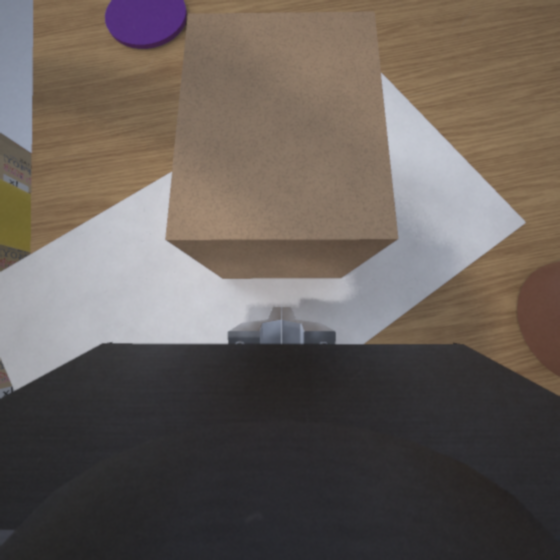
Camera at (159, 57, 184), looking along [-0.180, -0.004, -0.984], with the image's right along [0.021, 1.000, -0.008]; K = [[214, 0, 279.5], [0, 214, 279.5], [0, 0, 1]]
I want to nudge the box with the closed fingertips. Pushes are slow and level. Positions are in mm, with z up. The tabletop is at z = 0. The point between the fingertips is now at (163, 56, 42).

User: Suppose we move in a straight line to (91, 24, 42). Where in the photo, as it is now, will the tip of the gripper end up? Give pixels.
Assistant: (233, 222)

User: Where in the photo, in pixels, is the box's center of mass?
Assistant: (281, 175)

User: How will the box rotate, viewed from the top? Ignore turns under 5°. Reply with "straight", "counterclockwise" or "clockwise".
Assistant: clockwise
